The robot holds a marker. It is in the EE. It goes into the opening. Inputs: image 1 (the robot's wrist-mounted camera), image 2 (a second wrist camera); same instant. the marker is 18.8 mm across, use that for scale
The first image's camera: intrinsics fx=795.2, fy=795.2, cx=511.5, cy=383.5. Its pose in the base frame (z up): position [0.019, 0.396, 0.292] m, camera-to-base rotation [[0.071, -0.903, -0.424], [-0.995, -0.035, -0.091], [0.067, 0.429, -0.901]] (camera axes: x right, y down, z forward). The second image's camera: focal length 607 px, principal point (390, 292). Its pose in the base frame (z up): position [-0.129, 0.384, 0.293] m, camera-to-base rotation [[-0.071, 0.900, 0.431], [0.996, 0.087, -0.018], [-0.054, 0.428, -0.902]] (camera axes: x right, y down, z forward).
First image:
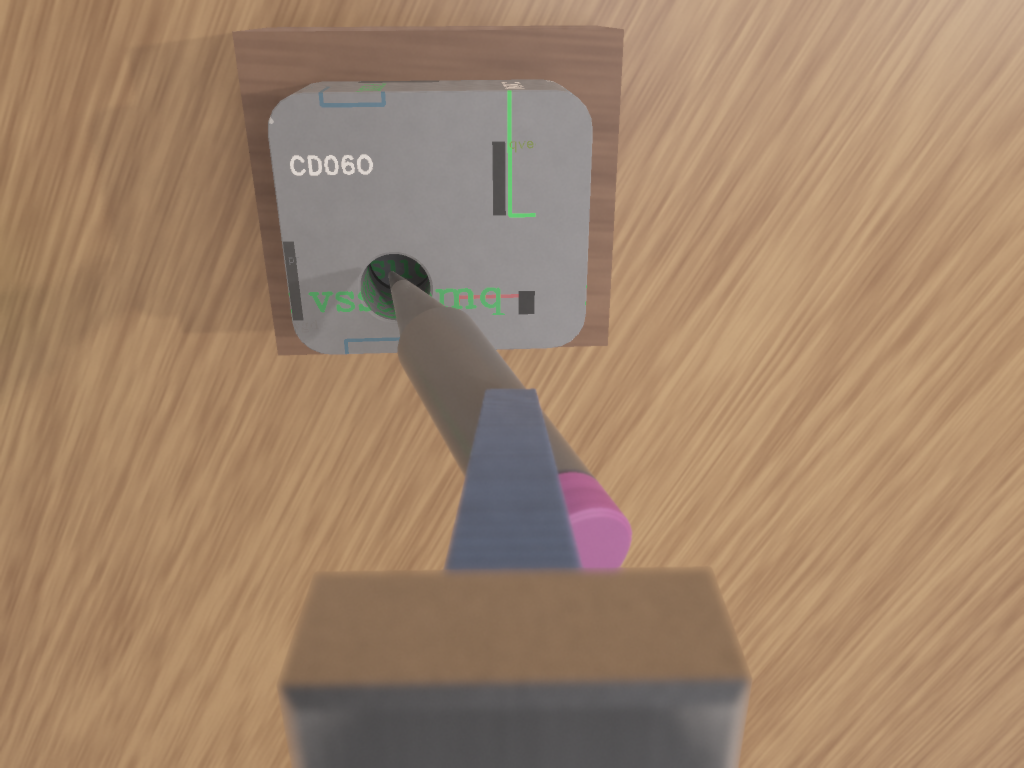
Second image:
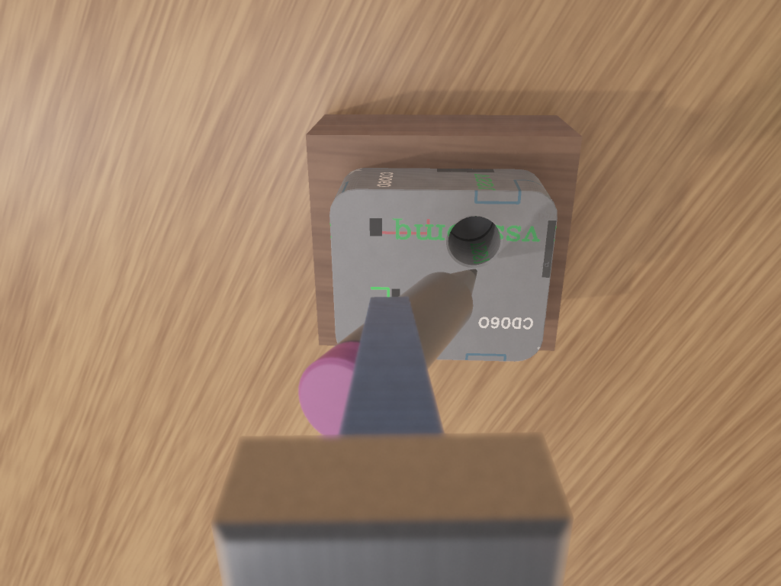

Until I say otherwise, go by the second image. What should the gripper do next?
Swing the marker's tail end 17° to the right and 12° further from the camera, pivoting on its leading end. Shift the marker 0.19 cm to the right and 0.71 cm nearer to the camera. Then slide it straight in.
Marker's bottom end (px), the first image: (391, 274)
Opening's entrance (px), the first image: (395, 288)
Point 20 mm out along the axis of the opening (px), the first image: (390, 313)
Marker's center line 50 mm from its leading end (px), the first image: (455, 370)
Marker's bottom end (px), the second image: (474, 271)
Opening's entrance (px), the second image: (474, 241)
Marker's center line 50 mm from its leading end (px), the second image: (430, 313)
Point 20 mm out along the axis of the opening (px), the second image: (478, 262)
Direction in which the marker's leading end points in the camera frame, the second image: [0.37, -0.27, 0.89]
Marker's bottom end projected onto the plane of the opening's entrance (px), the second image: (472, 260)
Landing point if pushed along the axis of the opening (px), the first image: (394, 262)

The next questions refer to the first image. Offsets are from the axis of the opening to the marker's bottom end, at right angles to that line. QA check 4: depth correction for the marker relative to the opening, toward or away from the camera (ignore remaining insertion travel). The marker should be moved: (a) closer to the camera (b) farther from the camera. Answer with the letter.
b

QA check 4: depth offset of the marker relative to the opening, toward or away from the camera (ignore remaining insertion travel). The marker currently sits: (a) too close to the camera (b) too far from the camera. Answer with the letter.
a

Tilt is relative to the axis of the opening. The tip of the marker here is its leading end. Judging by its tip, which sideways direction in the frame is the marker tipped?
Left

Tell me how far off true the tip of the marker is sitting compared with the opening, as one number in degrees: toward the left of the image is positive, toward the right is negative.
20°
